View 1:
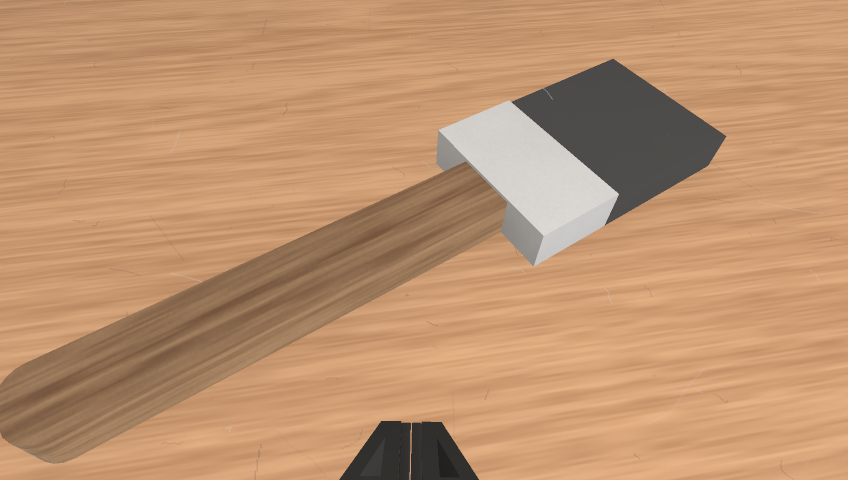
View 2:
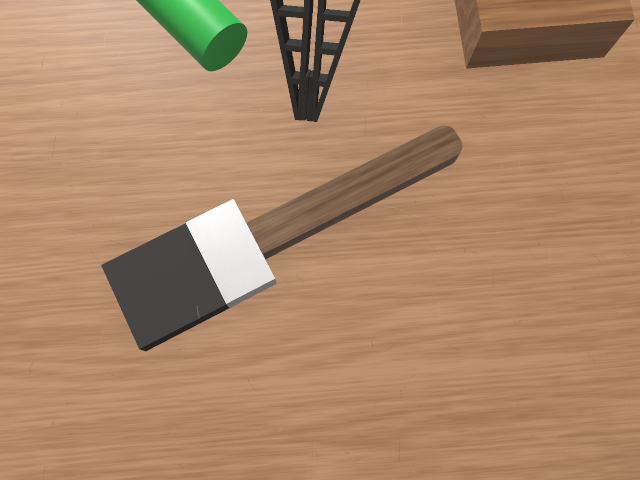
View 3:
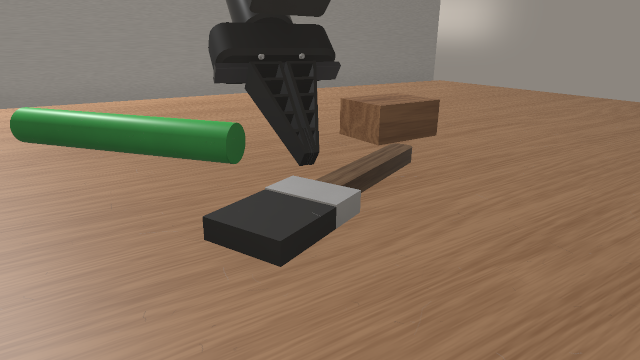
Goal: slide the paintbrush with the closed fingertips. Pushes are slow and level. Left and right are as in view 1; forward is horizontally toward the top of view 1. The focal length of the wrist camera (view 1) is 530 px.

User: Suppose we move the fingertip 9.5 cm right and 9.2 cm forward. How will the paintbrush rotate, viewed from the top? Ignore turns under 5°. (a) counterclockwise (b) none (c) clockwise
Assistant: b
